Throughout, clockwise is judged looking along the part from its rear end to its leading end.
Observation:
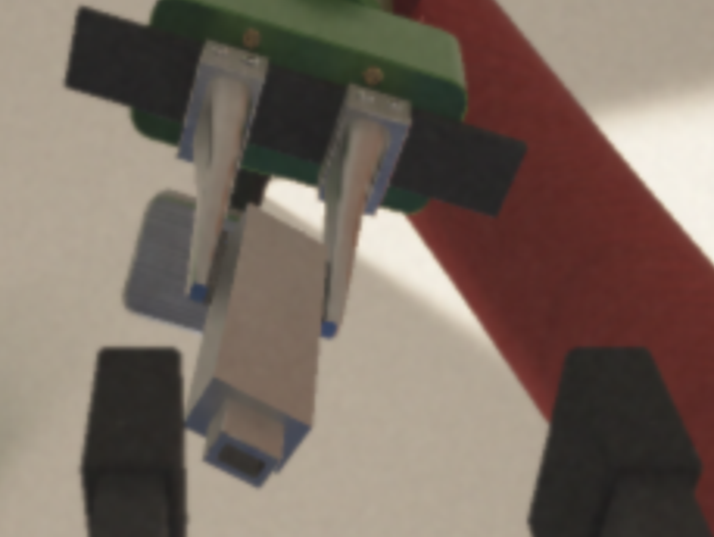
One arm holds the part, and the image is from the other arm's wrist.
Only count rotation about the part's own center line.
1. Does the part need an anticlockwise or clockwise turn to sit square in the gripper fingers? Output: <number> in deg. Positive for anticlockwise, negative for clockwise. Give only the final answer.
-13
